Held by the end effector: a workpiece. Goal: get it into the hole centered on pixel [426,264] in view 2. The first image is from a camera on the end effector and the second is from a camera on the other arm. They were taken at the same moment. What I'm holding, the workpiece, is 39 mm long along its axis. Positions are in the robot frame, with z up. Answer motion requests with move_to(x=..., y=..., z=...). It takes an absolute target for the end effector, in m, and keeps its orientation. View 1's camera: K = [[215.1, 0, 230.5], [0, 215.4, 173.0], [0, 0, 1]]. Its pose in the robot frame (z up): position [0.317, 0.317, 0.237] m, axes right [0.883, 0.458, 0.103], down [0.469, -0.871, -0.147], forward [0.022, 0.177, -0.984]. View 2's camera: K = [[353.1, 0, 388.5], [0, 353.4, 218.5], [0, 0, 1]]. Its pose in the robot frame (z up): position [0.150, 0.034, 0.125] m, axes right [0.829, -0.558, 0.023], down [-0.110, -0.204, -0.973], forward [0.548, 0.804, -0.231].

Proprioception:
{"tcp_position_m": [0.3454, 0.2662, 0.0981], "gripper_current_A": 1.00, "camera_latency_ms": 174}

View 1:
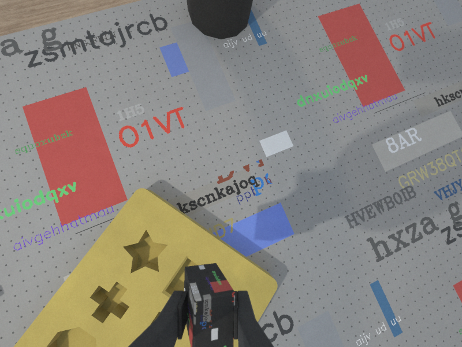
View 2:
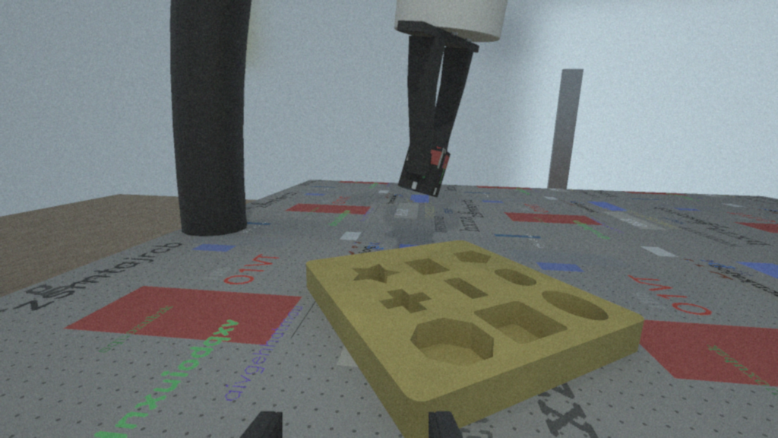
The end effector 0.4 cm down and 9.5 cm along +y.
move_to(x=0.3454, y=0.3612, z=0.0941)
